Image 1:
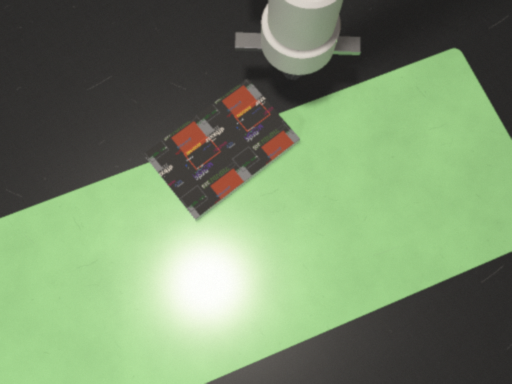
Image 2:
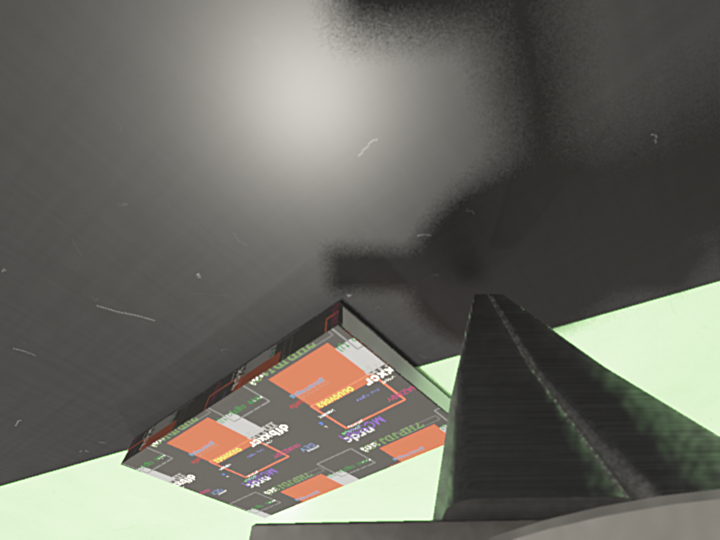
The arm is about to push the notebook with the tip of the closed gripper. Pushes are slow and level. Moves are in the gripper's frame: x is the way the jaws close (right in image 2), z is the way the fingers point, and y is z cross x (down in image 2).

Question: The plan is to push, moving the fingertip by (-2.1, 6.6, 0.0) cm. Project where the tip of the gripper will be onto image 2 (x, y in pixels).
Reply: (398, 421)

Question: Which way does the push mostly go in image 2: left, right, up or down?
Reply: down

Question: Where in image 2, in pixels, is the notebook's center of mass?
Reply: (292, 437)

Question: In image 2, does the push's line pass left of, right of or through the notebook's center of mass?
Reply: Right of it

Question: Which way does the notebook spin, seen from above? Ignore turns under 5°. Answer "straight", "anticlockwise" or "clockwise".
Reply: clockwise

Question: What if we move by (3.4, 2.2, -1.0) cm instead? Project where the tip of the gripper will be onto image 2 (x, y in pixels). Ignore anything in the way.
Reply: (582, 371)
